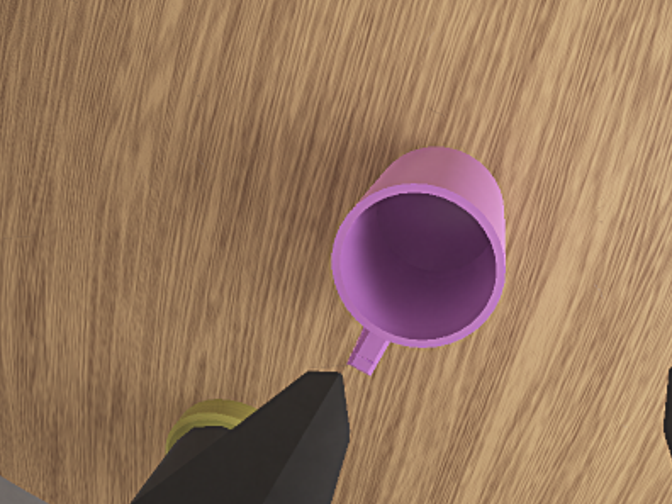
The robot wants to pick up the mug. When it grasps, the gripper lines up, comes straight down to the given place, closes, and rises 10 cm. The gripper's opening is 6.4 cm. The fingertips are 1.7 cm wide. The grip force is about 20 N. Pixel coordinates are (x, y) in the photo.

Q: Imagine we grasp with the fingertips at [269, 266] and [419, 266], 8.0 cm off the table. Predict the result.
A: It's held firmly, and lifts cleanly.
